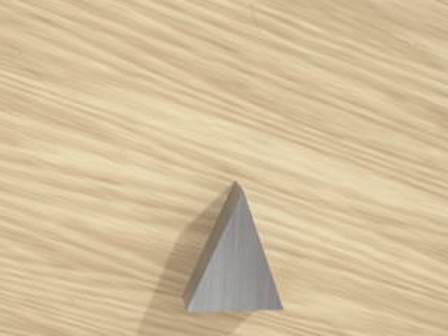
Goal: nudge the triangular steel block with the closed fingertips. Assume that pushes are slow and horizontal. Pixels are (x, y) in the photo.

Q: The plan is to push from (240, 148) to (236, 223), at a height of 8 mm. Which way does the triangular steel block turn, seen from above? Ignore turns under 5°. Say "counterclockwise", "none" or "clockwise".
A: none
